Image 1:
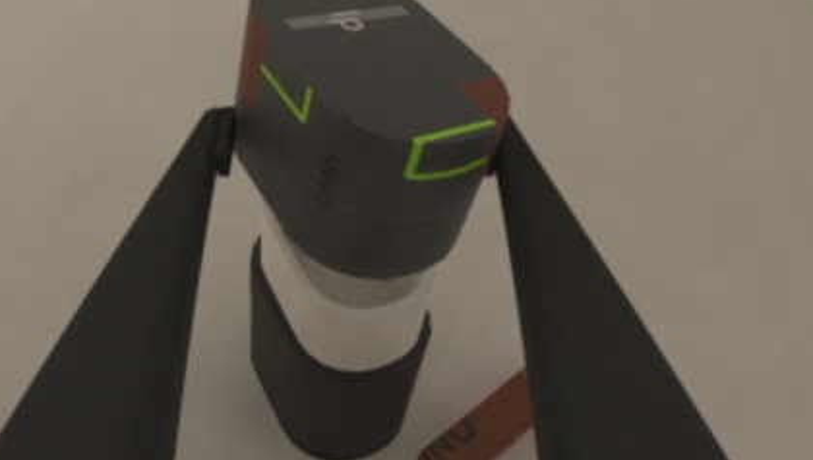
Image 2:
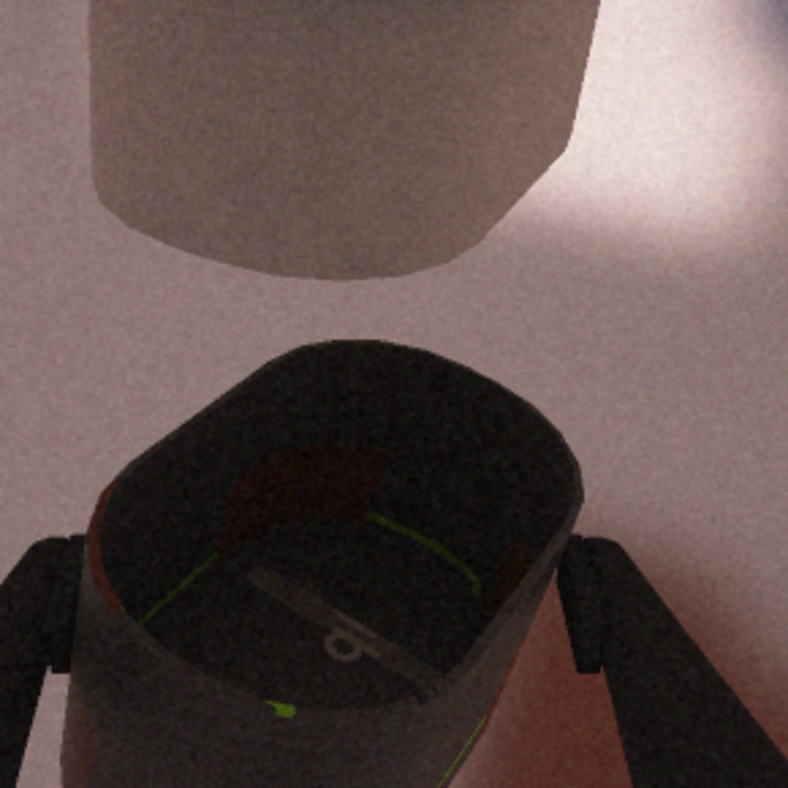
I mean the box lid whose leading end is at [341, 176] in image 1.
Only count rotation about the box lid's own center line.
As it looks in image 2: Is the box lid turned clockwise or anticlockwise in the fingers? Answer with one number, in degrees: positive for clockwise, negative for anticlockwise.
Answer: 31
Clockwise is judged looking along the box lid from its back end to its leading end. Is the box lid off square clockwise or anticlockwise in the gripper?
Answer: Anticlockwise
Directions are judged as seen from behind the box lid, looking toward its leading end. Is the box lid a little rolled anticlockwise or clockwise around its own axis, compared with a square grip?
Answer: Anticlockwise
